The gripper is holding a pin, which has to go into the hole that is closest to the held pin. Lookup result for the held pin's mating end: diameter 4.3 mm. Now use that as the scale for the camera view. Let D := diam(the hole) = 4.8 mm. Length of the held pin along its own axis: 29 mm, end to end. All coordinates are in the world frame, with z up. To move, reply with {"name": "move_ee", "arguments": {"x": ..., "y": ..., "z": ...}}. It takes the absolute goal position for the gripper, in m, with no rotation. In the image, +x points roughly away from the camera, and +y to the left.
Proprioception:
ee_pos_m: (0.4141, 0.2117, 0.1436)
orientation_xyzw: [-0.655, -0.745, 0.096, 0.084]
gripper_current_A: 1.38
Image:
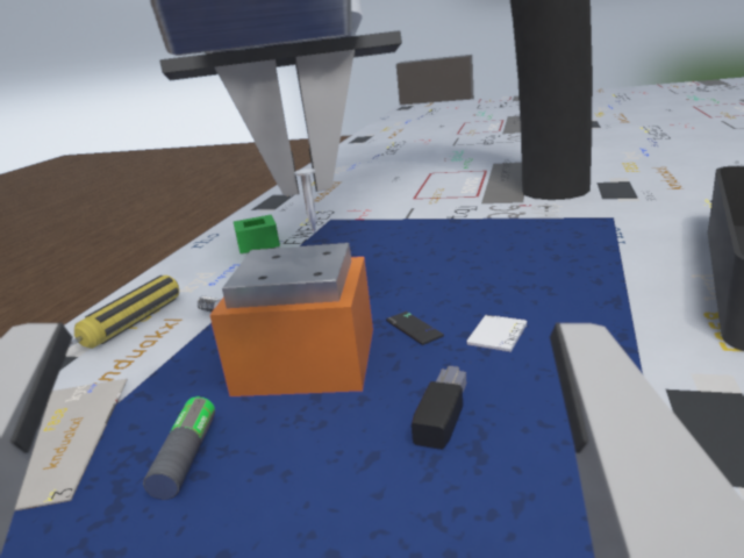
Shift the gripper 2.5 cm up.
{"name": "move_ee", "arguments": {"x": 0.4141, "y": 0.2117, "z": 0.1686}}
